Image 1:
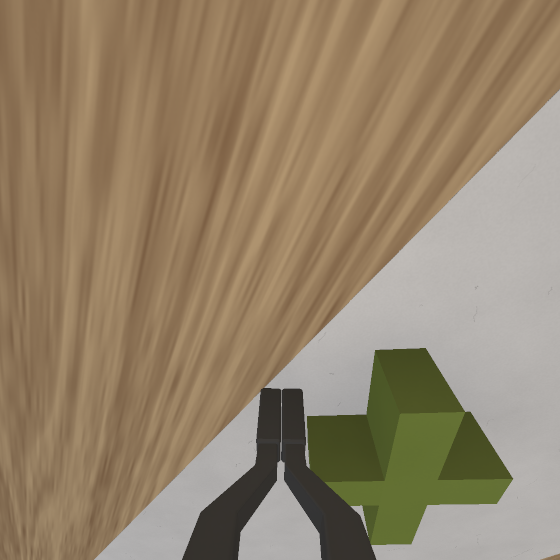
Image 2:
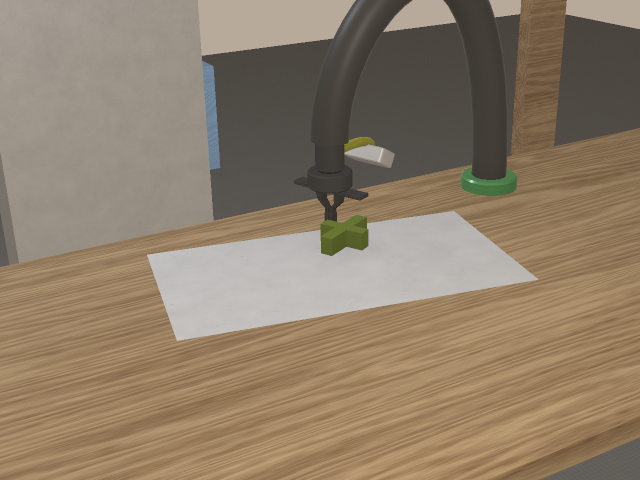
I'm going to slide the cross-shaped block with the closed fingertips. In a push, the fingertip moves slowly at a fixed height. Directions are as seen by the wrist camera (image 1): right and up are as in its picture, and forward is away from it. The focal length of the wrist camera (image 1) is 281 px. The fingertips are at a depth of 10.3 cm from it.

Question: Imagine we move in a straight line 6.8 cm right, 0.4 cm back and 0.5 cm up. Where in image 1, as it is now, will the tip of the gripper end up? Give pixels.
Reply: (474, 390)

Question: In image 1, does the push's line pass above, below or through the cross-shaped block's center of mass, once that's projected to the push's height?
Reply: Above it

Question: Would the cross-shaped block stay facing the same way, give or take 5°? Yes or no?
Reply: No
